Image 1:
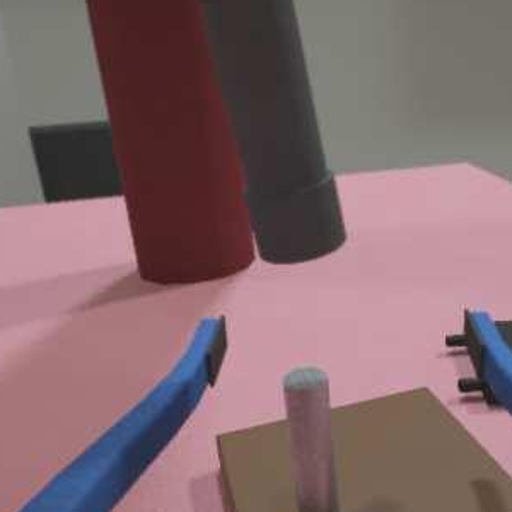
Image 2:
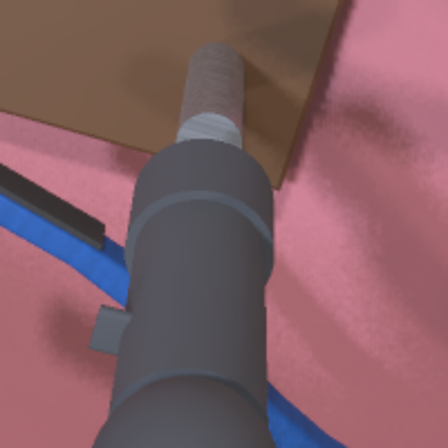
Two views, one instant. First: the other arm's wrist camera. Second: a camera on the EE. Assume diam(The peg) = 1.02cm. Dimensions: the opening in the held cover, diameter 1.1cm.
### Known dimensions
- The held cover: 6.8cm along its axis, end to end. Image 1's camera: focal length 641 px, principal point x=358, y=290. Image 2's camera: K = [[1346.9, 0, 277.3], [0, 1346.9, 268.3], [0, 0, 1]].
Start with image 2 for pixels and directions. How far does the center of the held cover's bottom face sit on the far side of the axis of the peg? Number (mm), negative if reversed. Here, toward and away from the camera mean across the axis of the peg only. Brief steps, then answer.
Image 2: leading end at x=203, y=200, peg at x=209, y=144
Image 1: leading end at x=303, y=246, peg at x=305, y=377
Let g be the gap along the axis, d the offset away from image 2's camera, and s the offset to the right in image 2
s ≈ 0.0 mm
In image 2 it looks 7.4 mm out along the axis: 0.33 g + 0.94 d = 7.4
In image 1 it looks 27.0 mm out along the axis: 0.88 g - 0.18 d - 0.43 s = 27.0
Solving: g = 30.1 mm, d = -2.7 mm
Final answer: -2.7

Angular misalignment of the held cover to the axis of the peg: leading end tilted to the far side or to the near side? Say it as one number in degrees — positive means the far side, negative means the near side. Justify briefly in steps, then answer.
Leading end at x=203, y=200
30 mm back along its center line: x=194, y=330
If it were straight, that would be at x=194, y=298
The difference has a component of 33.0 px to the far side
At about 7.89 px/mm, that's 33.0 / 7.89 = 4.2 mm
Its back end leans asin(4.2 / 30) = 8° that way, so its leading end points to the near side
Final answer: -8

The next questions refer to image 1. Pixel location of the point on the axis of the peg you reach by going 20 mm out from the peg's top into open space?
x=296, y=294

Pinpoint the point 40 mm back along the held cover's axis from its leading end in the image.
x=256, y=44

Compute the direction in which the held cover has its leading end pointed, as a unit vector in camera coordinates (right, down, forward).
[0.18, 0.89, 0.42]

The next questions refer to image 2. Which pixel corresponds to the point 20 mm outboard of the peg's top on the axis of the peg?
x=204, y=191

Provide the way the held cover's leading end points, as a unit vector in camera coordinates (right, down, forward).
[-0.01, -0.54, 0.84]

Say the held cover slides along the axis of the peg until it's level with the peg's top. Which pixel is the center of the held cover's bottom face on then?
x=210, y=127

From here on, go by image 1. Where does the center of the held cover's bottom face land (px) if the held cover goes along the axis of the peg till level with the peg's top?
x=315, y=374

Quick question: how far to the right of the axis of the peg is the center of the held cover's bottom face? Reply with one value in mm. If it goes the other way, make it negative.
2.5
